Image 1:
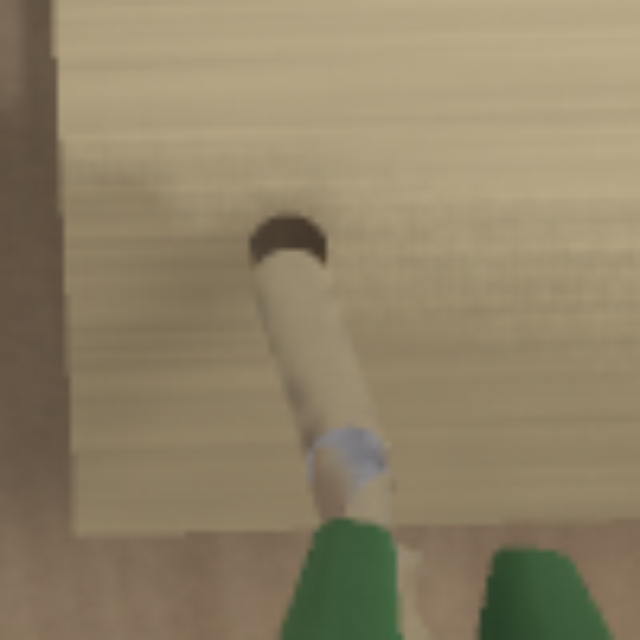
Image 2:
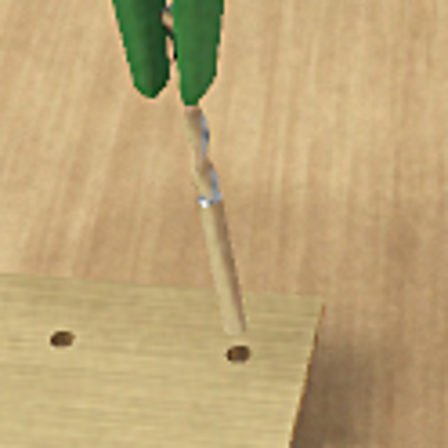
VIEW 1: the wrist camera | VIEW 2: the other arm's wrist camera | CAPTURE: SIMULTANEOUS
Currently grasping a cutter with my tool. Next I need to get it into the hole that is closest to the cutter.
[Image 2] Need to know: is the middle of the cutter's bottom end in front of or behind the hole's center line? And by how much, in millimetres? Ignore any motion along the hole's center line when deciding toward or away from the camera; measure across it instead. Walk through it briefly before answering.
Image 2: leading end at [236, 329], hole at [238, 354]
Image 1: leading end at [289, 282], hole at [287, 252]
Let g be the gap along the axis, d the offset away from image 2's camera, and s the offset to the right in image 2
s ≈ 0.0 mm
In image 2 it looks 3.7 mm out along the axis: 0.73 g + 0.69 d = 3.7
In image 1 it looks 1.4 mm out along the axis: 0.29 g + 0.92 d + 0.24 s = 1.4
Solving: g = 5.2 mm, d = -0.1 mm
Answer: in front, 0.1 mm

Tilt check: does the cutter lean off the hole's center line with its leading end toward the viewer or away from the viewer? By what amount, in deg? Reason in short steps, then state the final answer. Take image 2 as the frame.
Leading end at [236, 329]
50 mm back along its center line: [179, 48]
If it were straight, that would be at [210, 52]
The difference has a component of 7.6 px away from the viewer
At about 4.16 px/mm, that's 7.6 / 4.16 = 1.8 mm
Its back end leans asin(1.8 / 50) = 2° that way, so its leading end points toward the viewer
Answer: toward, 2°

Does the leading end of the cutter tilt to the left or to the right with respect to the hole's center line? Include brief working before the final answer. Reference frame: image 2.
Leading end at [236, 329]
50 mm back along its center line: [179, 48]
If it were straight, that would be at [210, 52]
The difference has a component of 31.1 px to the left
At about 7.48 px/mm, that's 31.1 / 7.48 = 4.2 mm
Its back end leans asin(4.2 / 50) = 5° that way, so its leading end points to the right
Answer: right
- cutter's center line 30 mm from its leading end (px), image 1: [362, 511]
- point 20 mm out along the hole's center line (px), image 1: [292, 384]
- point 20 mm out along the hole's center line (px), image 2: [229, 254]
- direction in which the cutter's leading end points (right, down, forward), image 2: [0.11, 0.78, 0.62]
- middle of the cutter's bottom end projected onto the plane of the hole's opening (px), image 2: [238, 354]
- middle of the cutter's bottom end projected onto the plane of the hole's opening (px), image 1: [288, 251]

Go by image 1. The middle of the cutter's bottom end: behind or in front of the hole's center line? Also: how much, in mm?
in front, 0.1 mm
